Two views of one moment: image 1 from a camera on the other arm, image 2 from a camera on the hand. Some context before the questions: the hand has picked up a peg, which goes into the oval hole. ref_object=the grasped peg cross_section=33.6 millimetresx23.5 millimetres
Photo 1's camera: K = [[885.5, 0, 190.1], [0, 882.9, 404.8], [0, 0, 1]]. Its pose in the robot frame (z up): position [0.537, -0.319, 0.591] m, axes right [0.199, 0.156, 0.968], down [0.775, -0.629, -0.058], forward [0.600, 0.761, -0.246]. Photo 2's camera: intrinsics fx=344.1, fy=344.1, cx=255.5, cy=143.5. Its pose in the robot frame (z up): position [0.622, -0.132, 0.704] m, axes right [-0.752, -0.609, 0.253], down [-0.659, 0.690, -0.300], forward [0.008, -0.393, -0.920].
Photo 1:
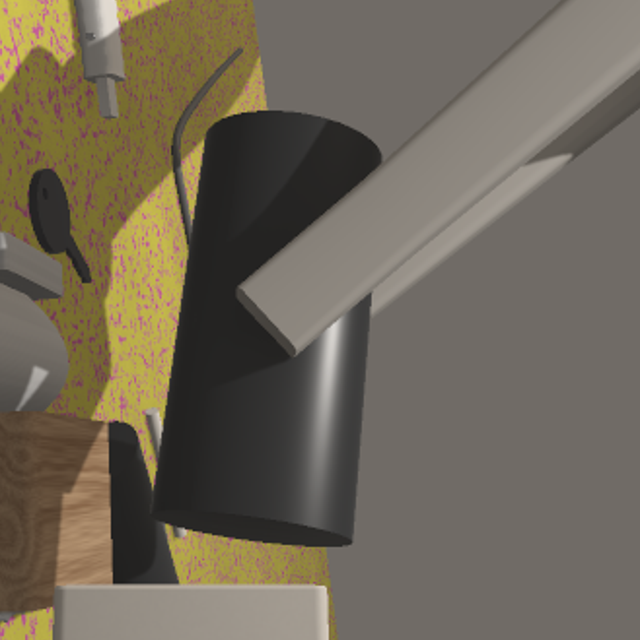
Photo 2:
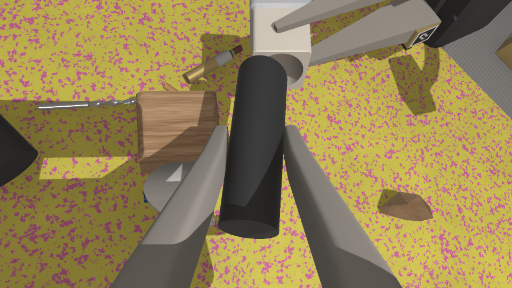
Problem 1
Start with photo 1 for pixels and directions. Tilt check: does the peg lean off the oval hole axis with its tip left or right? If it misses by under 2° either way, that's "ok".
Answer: Left
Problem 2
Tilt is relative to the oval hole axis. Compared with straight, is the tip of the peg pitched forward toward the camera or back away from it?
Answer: The tip is pitched forward toward the camera.
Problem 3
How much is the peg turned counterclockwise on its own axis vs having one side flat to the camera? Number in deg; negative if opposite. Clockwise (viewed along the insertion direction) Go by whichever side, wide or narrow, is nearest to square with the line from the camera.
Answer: 10
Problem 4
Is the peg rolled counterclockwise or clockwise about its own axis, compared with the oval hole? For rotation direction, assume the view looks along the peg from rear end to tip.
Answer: Counterclockwise
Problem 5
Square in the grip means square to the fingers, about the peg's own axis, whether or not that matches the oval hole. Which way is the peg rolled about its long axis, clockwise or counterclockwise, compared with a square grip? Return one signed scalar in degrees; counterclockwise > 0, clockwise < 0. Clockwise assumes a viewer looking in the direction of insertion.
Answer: 6
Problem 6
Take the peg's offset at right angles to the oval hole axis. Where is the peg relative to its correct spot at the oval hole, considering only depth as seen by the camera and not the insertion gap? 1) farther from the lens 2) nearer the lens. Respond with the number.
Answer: 1
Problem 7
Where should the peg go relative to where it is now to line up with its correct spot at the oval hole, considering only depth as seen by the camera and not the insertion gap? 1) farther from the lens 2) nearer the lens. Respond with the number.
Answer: 2
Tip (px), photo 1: [251, 529]
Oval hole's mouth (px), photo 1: [190, 586]
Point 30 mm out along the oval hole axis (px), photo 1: [190, 394]
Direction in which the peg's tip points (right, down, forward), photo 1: [-0.13, 0.95, -0.29]
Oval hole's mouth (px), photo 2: [279, 72]
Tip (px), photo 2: [262, 78]
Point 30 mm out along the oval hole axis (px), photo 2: [281, 126]
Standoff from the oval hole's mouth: 9.3 mm
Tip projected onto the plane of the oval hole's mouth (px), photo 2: [262, 61]
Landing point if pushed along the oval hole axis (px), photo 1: [252, 587]
